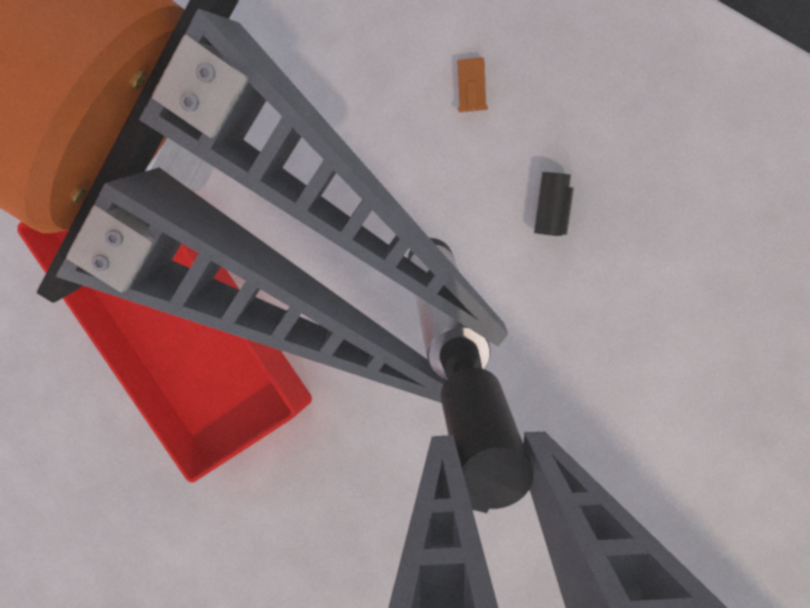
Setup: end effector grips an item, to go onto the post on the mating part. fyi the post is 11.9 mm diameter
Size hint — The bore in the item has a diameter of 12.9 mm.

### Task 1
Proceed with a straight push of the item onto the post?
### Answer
Yes. It's lined up and straight, so slide it straight on.
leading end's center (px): [471, 393]
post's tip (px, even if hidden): [466, 378]
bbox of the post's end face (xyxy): [460, 373, 472, 384]
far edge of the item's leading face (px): [478, 418]
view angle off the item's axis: 33°
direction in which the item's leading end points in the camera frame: [-0.06, -0.40, 0.92]
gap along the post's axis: 8 mm
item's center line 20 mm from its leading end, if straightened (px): [484, 437]
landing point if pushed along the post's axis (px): [466, 378]
